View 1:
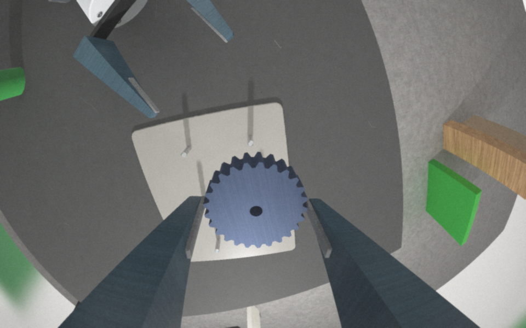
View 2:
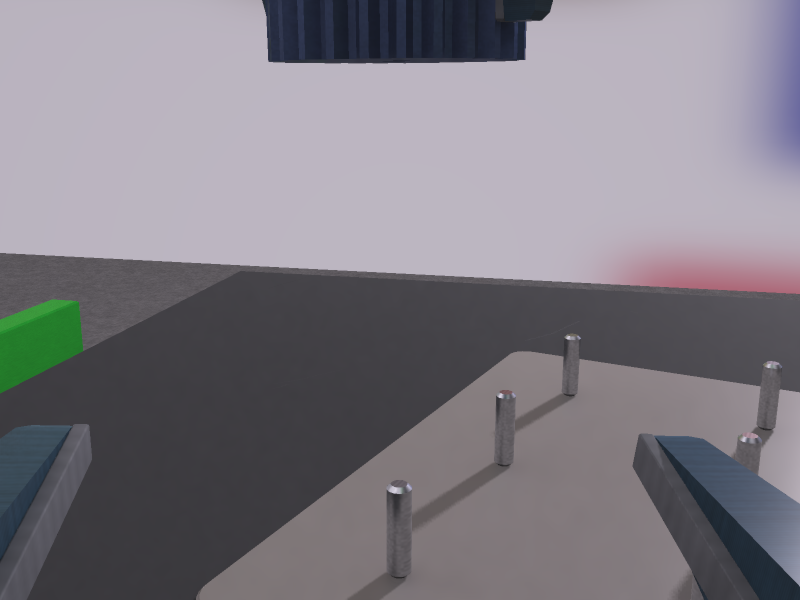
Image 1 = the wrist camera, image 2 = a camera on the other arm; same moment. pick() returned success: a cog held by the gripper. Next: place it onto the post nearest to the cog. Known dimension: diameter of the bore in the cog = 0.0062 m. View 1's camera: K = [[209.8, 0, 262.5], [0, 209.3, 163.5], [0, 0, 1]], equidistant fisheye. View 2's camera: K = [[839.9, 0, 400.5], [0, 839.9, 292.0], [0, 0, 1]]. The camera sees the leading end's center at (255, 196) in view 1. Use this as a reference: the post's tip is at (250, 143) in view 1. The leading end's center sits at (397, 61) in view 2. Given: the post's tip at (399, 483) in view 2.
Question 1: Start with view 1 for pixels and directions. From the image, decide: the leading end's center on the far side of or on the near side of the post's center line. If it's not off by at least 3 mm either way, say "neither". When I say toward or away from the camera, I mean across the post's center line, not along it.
neither
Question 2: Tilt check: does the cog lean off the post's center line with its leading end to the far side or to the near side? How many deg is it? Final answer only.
far side, 1°
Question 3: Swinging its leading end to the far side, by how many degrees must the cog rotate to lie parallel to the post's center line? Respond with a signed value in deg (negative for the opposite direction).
-1
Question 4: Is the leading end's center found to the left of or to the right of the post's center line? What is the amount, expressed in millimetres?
right, 0.7 mm
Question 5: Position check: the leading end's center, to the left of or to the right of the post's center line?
right
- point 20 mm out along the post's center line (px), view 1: (250, 151)
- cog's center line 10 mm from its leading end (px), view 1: (255, 207)
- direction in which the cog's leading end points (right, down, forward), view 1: [-0.07, -0.38, 0.92]
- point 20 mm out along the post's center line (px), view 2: (399, 398)
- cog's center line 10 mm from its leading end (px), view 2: (396, 7)
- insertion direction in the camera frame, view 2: [0.00, 0.97, 0.24]
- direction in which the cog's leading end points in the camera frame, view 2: [0.01, 0.97, 0.25]
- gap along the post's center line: 90.2 mm
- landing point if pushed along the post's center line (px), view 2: (396, 483)
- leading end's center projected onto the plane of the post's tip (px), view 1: (251, 143)
